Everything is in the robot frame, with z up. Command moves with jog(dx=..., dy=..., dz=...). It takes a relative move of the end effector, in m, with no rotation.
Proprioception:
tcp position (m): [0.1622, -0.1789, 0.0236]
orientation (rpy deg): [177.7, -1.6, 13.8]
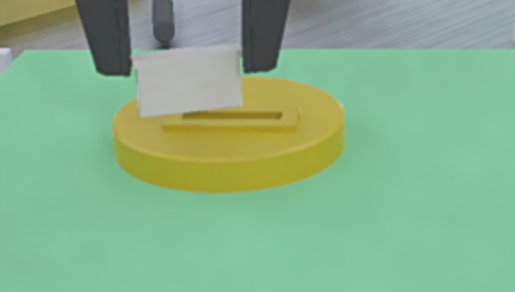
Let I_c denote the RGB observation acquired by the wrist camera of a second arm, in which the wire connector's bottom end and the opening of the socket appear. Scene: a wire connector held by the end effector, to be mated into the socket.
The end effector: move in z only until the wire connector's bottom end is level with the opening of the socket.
jog(dx=0.0000, dy=0.0000, dz=-0.0059)
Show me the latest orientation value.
[177.7, -1.6, 13.8]
